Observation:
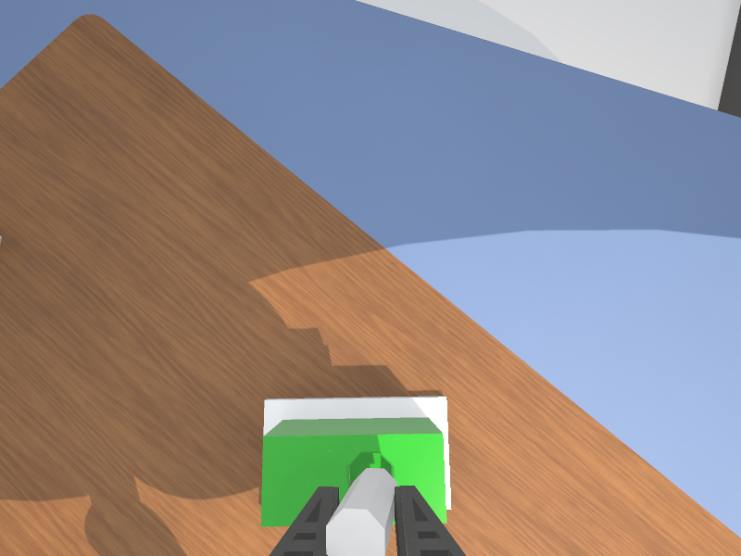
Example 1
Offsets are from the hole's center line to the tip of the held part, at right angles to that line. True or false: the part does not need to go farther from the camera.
True
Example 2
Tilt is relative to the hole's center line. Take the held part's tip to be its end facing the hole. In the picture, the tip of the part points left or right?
right
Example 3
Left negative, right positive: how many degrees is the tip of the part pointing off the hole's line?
9°
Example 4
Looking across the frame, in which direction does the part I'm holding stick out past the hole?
To the right.
